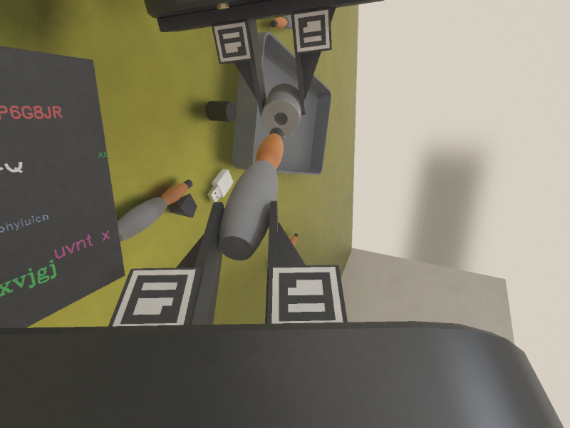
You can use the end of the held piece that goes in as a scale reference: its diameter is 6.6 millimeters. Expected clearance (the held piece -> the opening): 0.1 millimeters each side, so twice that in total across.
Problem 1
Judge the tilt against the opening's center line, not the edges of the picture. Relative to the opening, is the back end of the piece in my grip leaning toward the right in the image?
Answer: No
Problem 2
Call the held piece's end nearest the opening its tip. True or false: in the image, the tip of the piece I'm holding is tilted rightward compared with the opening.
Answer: True
